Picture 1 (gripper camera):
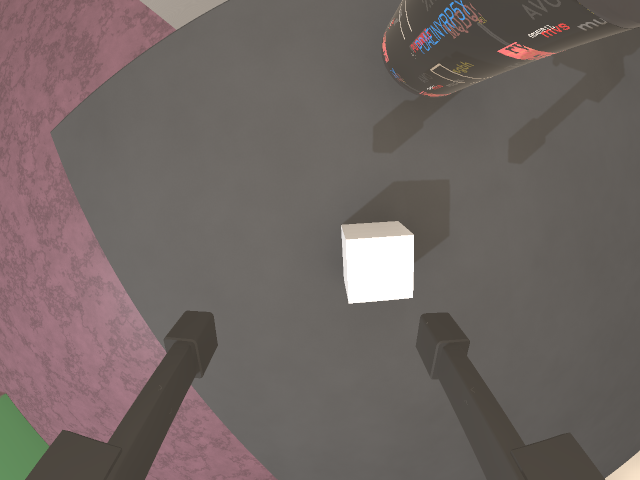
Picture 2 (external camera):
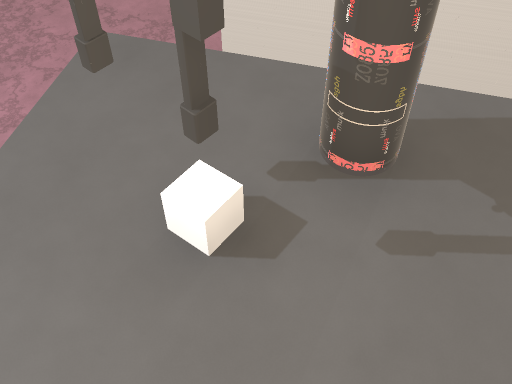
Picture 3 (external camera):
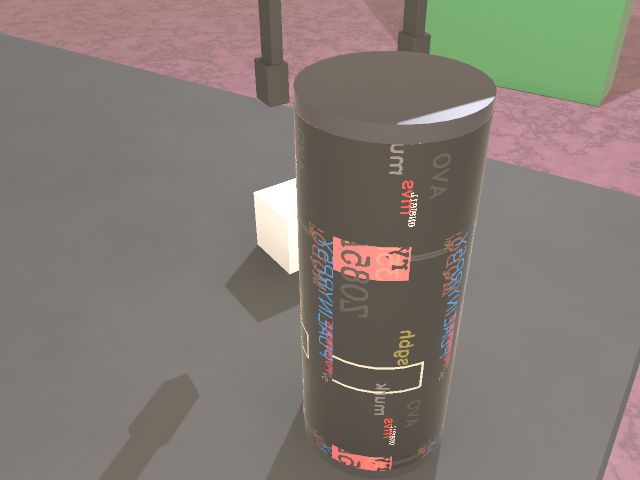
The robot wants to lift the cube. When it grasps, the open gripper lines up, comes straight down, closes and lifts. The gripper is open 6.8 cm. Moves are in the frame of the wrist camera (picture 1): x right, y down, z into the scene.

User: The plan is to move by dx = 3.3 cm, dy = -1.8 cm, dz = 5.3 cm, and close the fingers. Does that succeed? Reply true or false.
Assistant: true
